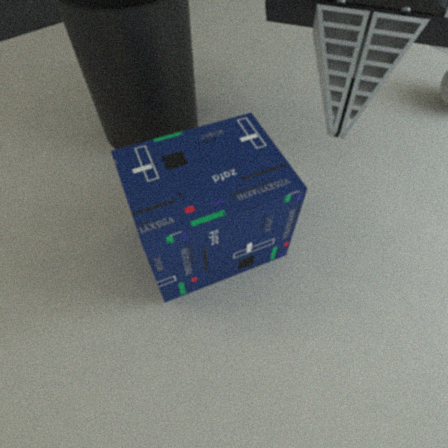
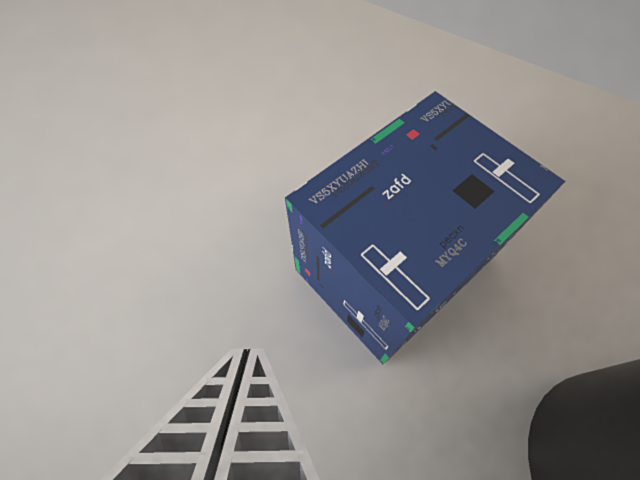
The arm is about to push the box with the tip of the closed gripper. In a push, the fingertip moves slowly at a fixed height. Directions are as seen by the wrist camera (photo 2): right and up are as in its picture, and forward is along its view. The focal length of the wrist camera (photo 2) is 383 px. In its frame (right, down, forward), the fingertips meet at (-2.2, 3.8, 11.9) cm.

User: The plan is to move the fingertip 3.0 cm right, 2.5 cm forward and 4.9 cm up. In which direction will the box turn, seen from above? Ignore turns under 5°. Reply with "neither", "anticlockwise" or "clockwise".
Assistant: clockwise
